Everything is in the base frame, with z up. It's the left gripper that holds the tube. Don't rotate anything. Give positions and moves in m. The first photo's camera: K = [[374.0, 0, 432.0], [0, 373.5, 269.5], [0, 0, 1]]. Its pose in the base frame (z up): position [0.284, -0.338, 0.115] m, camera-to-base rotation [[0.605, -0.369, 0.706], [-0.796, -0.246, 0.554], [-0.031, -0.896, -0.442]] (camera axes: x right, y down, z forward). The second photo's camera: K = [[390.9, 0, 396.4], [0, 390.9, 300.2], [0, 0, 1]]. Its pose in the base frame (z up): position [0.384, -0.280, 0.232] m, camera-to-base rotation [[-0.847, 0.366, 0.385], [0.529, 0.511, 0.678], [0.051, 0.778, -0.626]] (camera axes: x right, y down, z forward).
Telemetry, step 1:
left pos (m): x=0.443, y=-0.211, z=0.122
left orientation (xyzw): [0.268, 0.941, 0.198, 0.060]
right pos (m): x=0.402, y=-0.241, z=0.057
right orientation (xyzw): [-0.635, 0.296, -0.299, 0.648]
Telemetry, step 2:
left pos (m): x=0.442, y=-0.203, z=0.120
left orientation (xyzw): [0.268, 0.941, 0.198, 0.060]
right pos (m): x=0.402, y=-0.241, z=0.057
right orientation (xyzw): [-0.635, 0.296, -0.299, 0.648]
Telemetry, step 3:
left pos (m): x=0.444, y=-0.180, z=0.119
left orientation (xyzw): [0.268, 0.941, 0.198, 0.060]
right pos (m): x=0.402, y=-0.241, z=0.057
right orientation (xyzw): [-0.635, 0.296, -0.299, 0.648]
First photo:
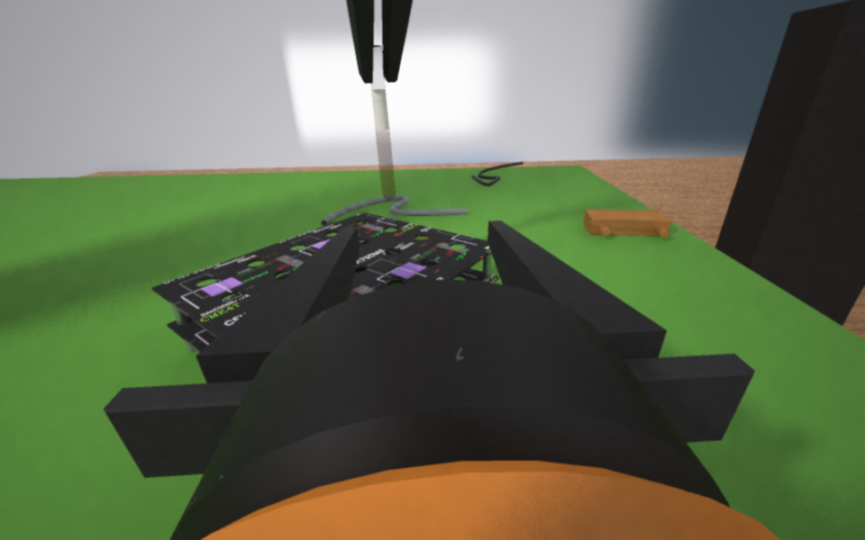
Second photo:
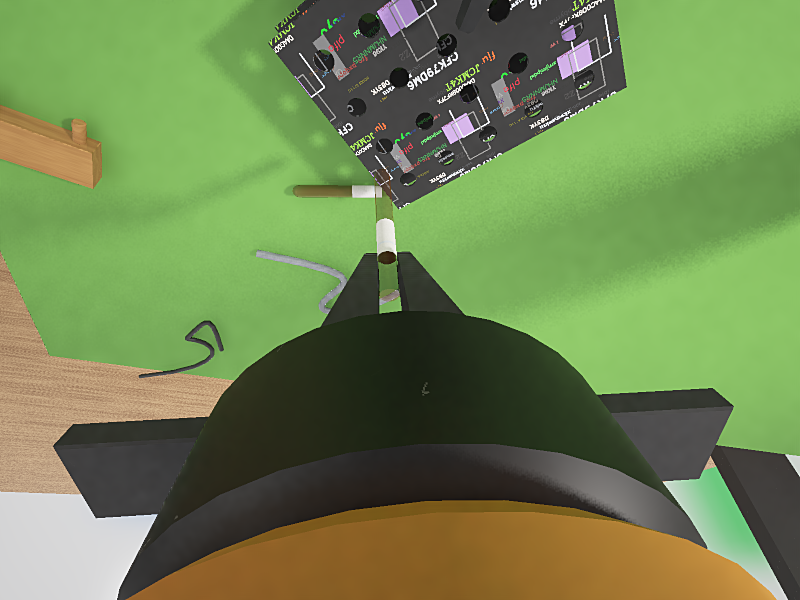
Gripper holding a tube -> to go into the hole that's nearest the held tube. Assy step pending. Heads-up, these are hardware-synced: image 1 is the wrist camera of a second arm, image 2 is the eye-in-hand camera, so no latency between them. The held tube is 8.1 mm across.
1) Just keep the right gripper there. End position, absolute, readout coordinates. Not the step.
x=0.402, y=-0.241, z=0.057
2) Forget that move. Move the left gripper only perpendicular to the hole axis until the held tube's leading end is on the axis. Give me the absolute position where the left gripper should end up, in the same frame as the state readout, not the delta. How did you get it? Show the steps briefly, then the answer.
Now at x=0.444, y=-0.180, z=0.119
Move by x=-0.004, y=-0.003, z=0.000
x: 0.444 - 0.004 = 0.440
y: -0.180 - 0.003 = -0.183
z: 0.119 + 0.000 = 0.119
Answer: x=0.440, y=-0.183, z=0.119
